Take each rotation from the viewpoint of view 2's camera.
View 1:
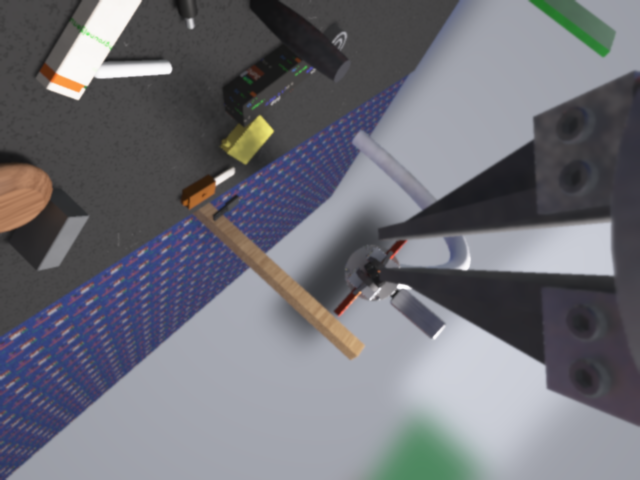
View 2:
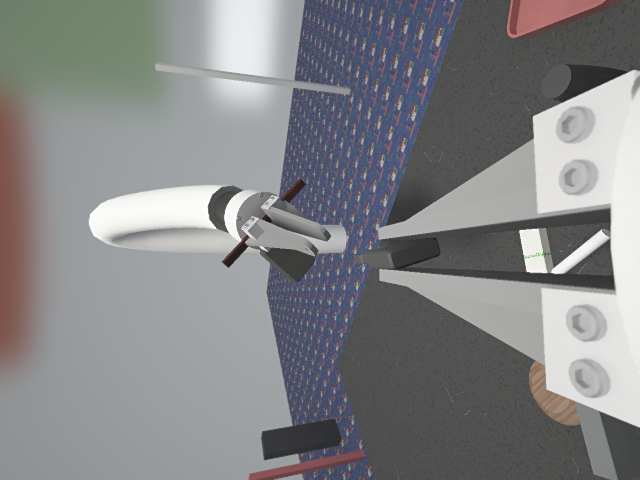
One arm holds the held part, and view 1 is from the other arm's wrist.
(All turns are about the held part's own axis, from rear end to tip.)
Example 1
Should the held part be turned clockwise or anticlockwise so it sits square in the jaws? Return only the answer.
clockwise
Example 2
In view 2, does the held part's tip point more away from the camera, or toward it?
away
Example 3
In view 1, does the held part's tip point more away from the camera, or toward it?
toward
